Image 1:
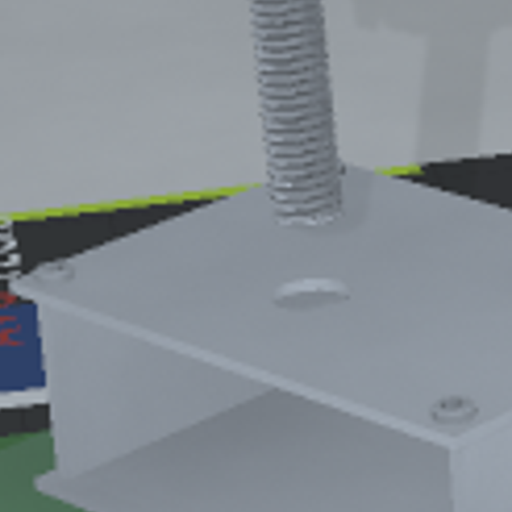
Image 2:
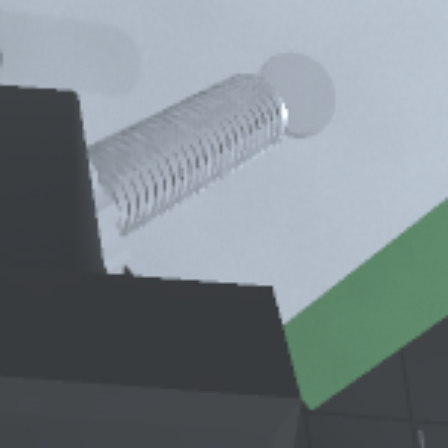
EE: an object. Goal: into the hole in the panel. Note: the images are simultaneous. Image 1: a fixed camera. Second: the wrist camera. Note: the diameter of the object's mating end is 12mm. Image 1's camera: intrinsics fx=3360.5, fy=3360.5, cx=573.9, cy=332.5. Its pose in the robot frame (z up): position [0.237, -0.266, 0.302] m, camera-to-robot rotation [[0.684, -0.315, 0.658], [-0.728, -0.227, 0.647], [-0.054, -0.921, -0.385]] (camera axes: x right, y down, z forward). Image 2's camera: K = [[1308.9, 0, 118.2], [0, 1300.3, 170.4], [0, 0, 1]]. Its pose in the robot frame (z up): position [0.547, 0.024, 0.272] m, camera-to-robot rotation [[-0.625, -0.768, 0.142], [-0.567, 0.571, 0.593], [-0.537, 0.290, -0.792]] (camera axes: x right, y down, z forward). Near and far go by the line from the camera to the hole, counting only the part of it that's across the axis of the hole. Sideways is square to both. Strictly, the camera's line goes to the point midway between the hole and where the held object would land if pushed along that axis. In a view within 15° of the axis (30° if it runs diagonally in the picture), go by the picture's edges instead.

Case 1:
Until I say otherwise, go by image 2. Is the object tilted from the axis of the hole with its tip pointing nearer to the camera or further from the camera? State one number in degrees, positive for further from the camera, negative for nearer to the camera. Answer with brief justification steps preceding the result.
If it were straight, the object would be seen about 31° from end-on
It's seen about 34° from end-on
Its rear end leans 34 - 31 = 3° further from the camera, so its tip points nearer to the camera
Answer: -3

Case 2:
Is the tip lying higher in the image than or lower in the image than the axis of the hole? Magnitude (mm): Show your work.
Tip at x=252, y=112, hole at x=294, y=95
Gap along the axis ≈ 13.5 mm
Pushed straight in, it lands at x=293, y=89
Its miss has a component of 5.9 px toward the top of the picture
Scale that way ≈ 6.7 px/mm
Offset = 5.9 / 6.7 = 0.9 mm
Answer: 0.9 mm higher

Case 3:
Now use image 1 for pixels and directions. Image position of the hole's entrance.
x=309, y=294

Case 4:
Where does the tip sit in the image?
x=308, y=215

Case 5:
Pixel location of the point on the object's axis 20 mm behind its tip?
x=295, y=96

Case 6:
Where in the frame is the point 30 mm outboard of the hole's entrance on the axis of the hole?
x=293, y=118

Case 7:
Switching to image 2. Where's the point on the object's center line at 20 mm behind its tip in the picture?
x=175, y=153

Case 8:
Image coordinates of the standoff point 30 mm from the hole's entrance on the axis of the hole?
x=195, y=151

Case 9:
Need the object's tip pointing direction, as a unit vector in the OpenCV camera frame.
[0.57, -0.30, 0.76]

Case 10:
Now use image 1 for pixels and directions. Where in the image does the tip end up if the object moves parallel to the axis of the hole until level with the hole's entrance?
x=315, y=293
